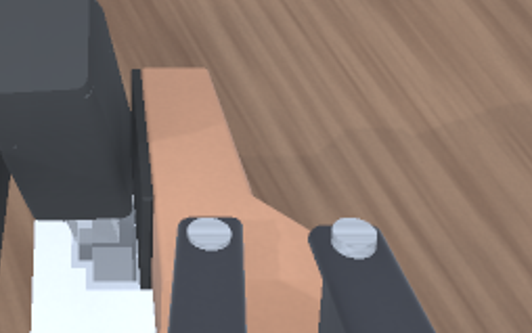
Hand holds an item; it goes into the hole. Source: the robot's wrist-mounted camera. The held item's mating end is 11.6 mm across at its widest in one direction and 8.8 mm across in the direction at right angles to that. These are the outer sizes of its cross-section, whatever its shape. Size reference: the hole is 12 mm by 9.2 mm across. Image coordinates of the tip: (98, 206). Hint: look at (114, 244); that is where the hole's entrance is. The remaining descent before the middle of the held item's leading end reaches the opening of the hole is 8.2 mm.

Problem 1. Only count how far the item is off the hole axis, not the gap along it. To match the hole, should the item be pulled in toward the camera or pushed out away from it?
Pulled in

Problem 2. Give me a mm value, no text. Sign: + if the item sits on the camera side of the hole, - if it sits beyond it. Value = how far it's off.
-2.4

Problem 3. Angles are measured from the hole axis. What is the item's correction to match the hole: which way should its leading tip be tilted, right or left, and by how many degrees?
Left, 8.7 degrees

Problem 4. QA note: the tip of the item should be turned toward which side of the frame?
Left

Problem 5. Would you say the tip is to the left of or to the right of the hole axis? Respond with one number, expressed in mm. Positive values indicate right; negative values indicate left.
-2.6

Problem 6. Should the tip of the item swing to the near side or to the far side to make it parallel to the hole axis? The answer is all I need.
near side

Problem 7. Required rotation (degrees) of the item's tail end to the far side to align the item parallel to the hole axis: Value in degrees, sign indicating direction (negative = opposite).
4.0

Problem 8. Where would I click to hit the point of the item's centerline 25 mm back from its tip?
(72, 135)

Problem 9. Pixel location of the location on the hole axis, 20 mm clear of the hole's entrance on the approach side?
(117, 186)

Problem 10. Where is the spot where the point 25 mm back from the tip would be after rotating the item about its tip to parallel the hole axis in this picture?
(100, 124)

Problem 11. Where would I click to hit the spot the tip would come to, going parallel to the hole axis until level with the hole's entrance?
(98, 229)
